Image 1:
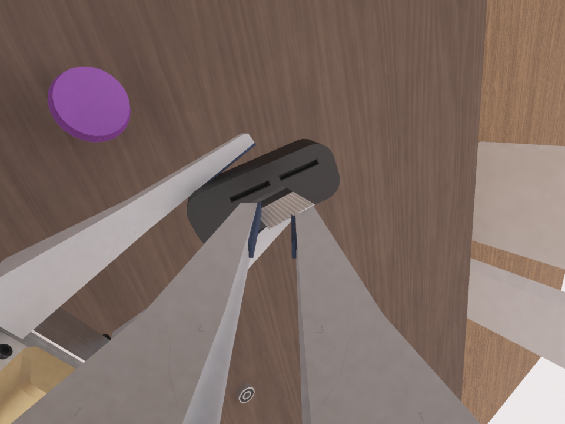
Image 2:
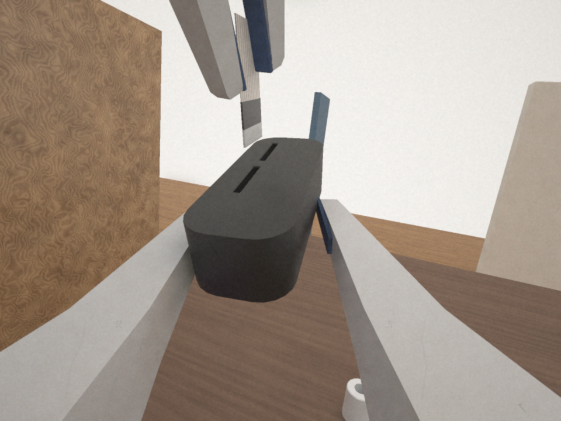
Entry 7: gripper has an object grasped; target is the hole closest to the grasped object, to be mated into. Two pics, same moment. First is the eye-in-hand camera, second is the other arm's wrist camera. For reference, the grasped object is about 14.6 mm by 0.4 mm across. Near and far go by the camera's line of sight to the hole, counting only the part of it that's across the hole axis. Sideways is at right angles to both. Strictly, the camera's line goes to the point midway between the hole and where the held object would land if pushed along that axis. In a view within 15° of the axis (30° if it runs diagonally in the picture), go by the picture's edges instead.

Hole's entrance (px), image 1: (250, 191)
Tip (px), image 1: (265, 195)
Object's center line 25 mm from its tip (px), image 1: (290, 215)
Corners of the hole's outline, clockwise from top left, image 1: (229, 198), (268, 181), (270, 185), (231, 202)
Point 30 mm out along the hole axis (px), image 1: (264, 220)
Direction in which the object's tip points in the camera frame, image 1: [-0.33, -0.27, 0.90]
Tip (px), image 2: (253, 141)
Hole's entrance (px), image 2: (247, 177)
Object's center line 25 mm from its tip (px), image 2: (247, 27)
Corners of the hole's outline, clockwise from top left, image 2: (253, 166), (259, 166), (239, 192), (232, 191)
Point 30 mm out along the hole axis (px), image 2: (234, 43)
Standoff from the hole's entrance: 8 mm
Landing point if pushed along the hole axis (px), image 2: (255, 171)
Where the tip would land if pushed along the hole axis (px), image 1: (261, 189)
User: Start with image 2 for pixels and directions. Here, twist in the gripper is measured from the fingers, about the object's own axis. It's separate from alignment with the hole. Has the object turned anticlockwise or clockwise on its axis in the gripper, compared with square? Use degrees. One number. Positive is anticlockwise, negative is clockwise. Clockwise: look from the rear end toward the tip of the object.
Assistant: 23.4
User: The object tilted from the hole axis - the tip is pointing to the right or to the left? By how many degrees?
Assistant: Left, 1.2 degrees
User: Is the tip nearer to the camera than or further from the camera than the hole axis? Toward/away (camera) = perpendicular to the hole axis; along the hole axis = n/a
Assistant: Further
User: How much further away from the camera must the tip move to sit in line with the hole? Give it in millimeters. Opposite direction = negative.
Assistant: -4
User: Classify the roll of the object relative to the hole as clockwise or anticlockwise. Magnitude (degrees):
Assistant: Anticlockwise, 1.5 degrees
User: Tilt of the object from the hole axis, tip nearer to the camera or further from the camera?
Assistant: Nearer
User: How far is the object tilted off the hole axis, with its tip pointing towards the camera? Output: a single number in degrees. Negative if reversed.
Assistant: 6.8
